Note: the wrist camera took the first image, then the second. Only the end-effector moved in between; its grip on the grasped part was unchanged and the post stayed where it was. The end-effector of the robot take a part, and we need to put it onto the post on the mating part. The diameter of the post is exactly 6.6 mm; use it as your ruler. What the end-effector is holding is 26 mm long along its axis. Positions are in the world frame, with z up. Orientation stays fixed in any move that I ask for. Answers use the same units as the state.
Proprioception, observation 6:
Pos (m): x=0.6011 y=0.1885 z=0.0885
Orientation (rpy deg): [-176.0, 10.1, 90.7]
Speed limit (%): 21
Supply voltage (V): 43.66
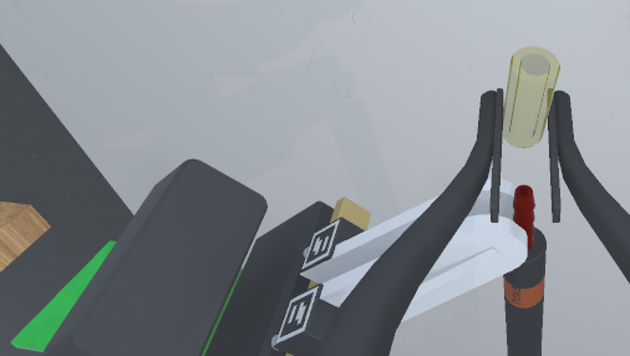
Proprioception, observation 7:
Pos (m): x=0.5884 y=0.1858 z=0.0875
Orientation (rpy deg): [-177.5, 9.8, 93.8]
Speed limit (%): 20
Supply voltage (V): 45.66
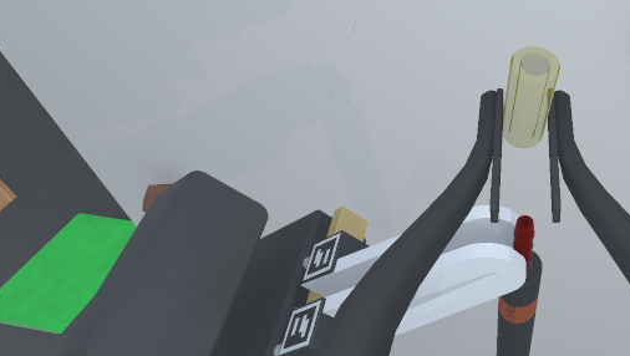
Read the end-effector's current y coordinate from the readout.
0.1858 m

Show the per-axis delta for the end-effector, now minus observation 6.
x=-0.0127 y=-0.0027 z=-0.0010
